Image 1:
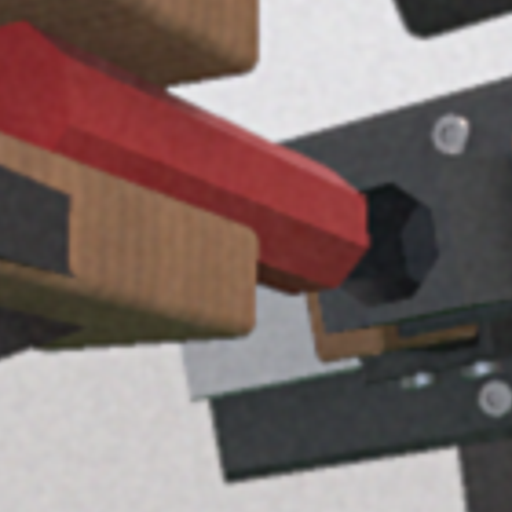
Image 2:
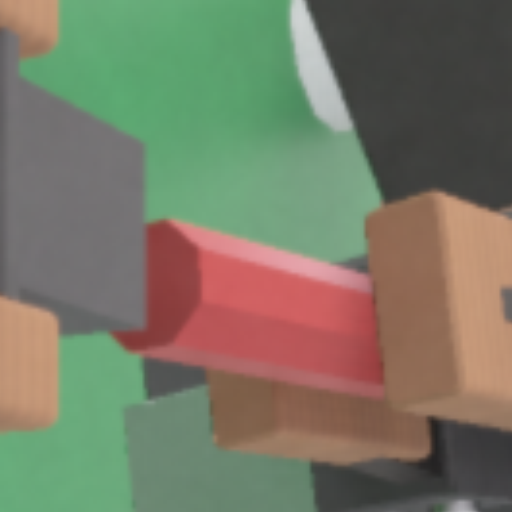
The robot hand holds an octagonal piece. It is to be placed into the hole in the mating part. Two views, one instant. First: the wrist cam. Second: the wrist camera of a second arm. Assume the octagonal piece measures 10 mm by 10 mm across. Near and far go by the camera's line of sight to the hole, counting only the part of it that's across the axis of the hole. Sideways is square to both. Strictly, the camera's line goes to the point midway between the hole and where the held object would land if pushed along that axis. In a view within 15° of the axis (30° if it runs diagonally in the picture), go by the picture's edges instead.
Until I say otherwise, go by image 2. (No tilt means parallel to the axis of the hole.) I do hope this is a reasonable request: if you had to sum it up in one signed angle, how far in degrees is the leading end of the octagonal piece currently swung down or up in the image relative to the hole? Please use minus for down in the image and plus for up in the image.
-5°

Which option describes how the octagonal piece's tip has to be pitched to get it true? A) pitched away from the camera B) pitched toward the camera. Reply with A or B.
B

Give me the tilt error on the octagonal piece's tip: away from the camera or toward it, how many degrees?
Away from the camera, 10°

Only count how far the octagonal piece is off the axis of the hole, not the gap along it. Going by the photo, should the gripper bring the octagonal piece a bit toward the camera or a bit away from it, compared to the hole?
A bit away from the camera, 1.8 mm.

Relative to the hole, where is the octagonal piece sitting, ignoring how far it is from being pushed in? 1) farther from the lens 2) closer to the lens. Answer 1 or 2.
2
